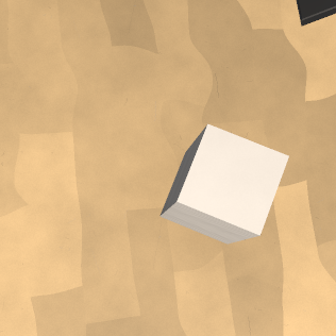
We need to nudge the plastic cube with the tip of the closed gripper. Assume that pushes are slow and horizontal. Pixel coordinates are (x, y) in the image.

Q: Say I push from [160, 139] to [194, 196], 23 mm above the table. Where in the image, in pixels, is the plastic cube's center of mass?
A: [218, 189]

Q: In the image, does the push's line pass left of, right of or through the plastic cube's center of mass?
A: Left of it

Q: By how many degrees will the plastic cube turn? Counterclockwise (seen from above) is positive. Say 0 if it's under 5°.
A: 24
